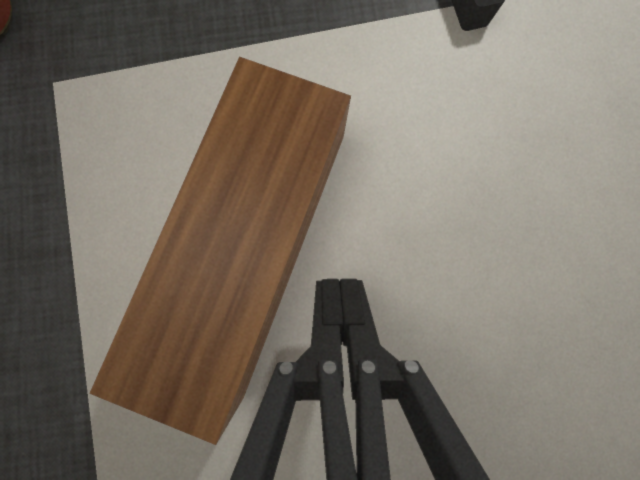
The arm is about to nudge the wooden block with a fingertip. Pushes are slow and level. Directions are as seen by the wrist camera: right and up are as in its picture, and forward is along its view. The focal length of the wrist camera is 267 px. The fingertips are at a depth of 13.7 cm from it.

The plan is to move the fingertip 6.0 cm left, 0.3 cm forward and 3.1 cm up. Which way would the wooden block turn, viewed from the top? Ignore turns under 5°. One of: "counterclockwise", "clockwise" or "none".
none

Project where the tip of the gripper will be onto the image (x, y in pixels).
(223, 230)

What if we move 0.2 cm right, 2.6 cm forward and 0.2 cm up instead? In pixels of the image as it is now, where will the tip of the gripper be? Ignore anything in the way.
(339, 278)

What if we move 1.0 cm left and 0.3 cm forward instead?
(319, 288)

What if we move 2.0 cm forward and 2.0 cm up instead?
(336, 250)
